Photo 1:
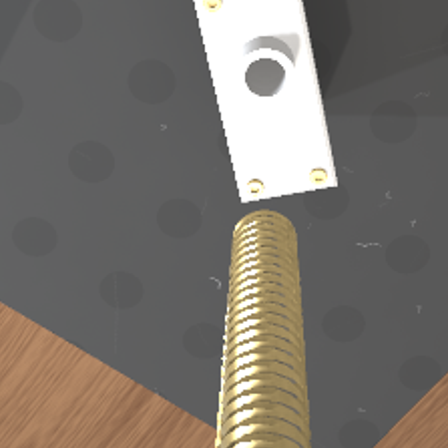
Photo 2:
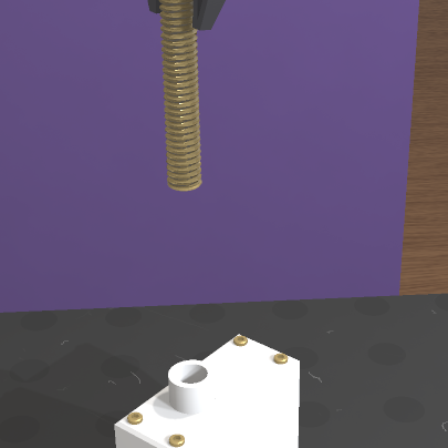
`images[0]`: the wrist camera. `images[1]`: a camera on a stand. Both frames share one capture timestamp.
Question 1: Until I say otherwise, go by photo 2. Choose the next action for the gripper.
It's lined up and straight, so slide it straight in.
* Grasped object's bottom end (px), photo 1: (264, 236)
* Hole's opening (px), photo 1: (265, 77)
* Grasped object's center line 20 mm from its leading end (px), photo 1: (264, 310)
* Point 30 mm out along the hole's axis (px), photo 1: (265, 121)
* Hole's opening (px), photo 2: (191, 373)
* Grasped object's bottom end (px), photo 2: (184, 184)
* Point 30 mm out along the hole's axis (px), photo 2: (188, 305)
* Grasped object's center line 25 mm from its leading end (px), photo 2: (182, 116)
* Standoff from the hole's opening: 79.2 mm
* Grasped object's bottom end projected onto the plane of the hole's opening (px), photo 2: (191, 373)
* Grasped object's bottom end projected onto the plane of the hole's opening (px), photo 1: (265, 77)
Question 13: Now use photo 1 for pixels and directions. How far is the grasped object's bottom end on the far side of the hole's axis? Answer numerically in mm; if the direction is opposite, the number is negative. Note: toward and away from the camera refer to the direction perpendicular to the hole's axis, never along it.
0.0
